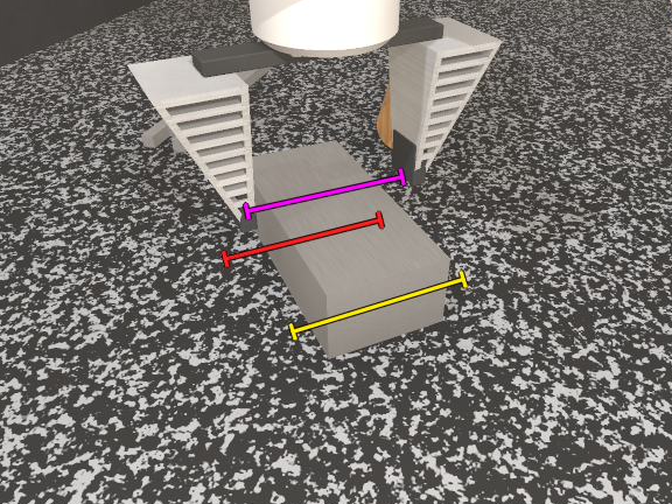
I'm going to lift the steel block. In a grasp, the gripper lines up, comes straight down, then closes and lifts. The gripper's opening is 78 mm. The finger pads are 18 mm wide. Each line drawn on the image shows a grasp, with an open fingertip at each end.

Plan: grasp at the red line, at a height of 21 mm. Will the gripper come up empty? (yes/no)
yes
